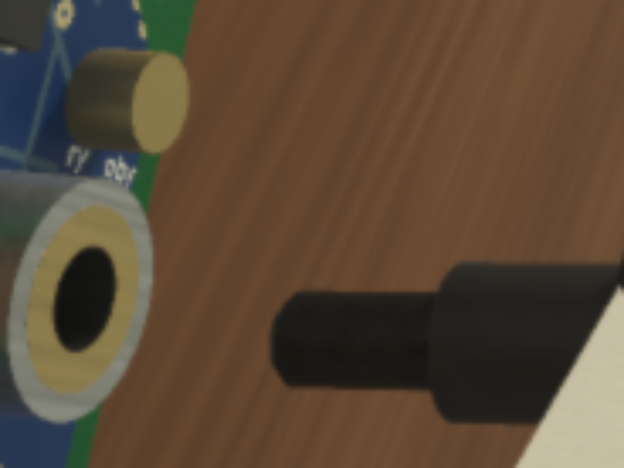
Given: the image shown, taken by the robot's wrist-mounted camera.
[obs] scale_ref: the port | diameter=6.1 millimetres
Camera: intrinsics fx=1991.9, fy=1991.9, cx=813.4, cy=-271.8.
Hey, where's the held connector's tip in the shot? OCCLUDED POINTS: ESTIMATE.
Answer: (285, 338)
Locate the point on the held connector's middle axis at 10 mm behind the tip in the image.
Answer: (443, 341)
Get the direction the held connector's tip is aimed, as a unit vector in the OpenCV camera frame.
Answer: [-0.97, 0.05, 0.23]
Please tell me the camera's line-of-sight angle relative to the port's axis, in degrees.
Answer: 56
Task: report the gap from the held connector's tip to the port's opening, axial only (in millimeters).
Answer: 11.2
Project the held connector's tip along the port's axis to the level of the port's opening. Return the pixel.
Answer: (119, 321)
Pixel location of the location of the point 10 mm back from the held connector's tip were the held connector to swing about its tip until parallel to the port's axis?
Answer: (440, 355)
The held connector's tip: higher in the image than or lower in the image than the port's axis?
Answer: lower
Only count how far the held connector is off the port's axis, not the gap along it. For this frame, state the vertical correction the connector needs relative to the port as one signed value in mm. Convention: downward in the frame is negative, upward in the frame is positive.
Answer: +1.1 mm
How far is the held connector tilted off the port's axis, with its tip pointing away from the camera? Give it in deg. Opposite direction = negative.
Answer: 0
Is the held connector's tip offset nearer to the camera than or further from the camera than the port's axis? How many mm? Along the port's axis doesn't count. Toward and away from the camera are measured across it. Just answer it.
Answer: 4.0 mm further
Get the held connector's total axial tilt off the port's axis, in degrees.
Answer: 4
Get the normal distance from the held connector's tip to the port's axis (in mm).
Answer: 4.2
